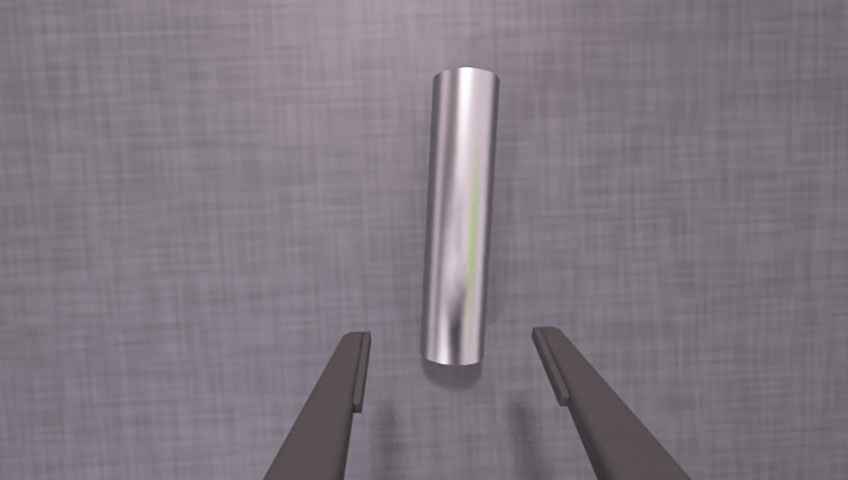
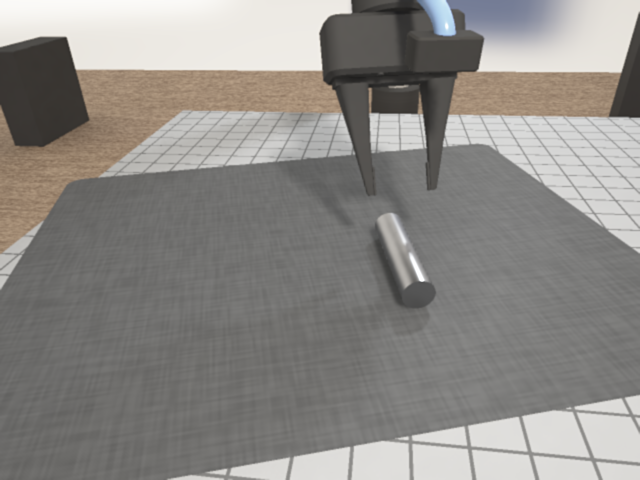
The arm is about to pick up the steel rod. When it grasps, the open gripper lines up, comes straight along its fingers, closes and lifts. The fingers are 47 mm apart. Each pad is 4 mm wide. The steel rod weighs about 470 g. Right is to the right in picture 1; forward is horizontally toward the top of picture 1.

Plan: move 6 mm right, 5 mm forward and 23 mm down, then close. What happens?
The fingers miss it, and close on air.

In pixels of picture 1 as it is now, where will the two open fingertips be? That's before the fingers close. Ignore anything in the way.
(395, 302) and (527, 298)

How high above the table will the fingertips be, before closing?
34 mm
